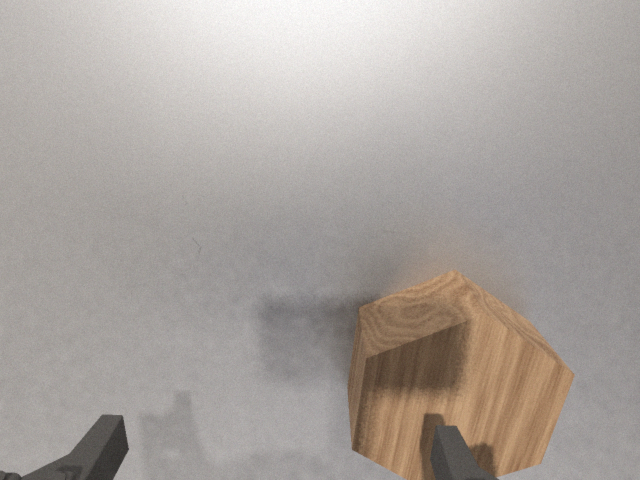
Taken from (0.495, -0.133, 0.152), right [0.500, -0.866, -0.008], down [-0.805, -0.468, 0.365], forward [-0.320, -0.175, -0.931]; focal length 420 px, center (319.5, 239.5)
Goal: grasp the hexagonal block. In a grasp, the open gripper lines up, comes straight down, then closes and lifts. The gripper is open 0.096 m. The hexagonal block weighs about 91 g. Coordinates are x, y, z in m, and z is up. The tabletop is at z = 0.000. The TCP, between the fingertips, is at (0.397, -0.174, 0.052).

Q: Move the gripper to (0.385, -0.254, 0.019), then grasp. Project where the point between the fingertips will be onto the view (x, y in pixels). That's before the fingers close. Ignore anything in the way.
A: (437, 465)

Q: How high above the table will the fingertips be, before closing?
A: 0.019 m

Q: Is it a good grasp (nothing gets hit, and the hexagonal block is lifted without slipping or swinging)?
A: No.

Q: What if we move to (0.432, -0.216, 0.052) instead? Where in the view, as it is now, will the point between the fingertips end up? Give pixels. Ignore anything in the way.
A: (455, 413)
